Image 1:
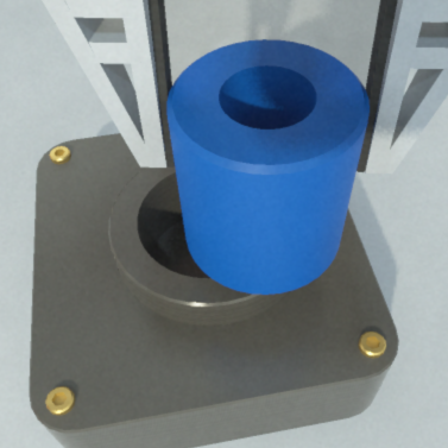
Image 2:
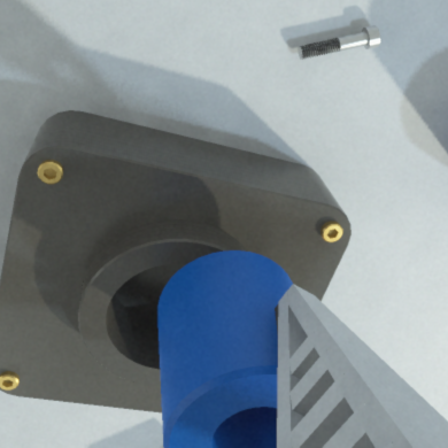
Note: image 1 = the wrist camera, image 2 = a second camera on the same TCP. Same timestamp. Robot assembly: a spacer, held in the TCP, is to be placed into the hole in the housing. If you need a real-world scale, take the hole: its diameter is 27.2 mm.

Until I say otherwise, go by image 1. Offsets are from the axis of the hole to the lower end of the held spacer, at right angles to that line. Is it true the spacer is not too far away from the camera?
Yes
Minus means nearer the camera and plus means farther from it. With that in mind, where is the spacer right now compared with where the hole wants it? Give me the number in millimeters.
-6.6 mm
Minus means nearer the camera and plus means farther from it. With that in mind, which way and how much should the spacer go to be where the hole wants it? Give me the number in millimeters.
+6.6 mm
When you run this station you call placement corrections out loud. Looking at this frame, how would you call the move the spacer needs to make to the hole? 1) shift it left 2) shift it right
1
